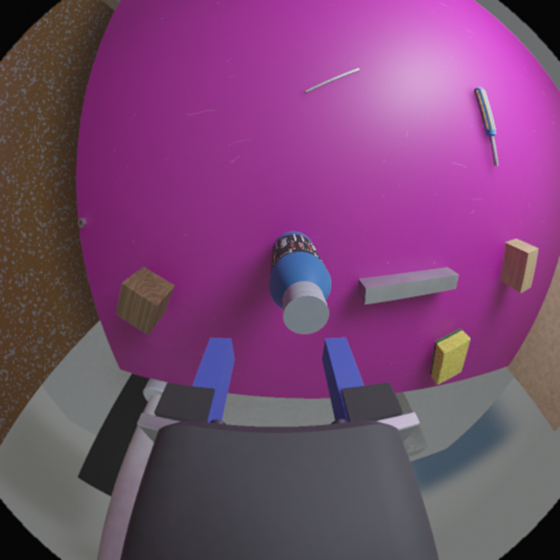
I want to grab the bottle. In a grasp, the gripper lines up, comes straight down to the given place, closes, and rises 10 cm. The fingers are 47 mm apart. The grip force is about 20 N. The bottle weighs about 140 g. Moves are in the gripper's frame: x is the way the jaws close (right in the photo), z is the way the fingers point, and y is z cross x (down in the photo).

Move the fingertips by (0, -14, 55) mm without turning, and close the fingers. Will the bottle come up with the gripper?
No.

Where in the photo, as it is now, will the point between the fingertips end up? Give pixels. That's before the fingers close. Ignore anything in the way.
(278, 280)

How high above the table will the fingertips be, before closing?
102 mm
